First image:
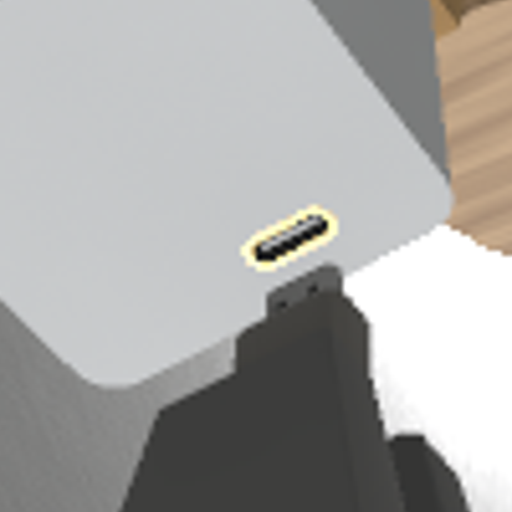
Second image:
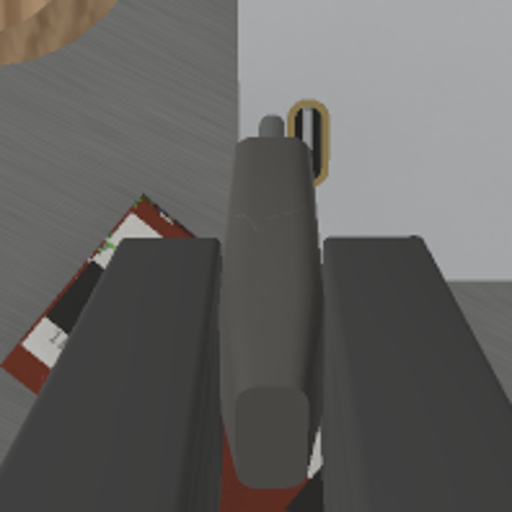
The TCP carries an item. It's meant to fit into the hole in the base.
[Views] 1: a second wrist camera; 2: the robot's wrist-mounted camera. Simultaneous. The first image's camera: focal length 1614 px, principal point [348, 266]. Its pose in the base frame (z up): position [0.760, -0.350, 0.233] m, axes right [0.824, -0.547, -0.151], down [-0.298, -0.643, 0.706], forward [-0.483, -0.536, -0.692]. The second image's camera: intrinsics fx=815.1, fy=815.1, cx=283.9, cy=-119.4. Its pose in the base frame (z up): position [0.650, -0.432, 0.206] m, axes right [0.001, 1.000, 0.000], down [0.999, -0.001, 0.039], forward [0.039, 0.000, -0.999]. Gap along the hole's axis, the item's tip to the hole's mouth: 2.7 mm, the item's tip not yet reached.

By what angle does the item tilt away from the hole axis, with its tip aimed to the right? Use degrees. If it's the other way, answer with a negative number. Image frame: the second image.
-0.9

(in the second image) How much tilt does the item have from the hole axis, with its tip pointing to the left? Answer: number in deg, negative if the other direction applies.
+0.9

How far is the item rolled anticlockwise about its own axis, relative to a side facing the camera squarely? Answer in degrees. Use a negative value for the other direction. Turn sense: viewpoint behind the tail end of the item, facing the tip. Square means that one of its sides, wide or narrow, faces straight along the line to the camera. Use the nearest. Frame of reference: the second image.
0.0
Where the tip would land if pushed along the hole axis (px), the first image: [304, 266]
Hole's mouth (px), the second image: [308, 144]
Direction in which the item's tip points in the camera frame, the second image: [-0.02, -0.24, 0.97]
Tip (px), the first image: [303, 284]
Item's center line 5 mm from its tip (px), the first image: [303, 317]

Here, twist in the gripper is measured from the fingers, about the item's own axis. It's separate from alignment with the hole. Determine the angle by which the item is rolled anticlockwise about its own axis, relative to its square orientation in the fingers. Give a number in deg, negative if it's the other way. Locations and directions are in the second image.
0.0
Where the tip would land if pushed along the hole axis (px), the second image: [272, 136]

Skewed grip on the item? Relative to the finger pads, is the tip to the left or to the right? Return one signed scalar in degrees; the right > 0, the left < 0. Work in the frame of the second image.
0.0
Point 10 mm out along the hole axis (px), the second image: [311, 204]
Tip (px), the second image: [271, 151]
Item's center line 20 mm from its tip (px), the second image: [271, 299]
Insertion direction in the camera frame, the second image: [0.00, -0.24, 0.97]

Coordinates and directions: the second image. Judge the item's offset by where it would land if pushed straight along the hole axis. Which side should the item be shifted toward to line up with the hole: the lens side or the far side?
the far side

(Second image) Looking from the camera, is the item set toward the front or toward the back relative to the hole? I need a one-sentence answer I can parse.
It is set toward the front.
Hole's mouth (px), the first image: [290, 238]

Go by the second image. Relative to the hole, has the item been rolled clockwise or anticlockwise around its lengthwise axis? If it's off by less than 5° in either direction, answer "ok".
ok
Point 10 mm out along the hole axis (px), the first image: [289, 305]
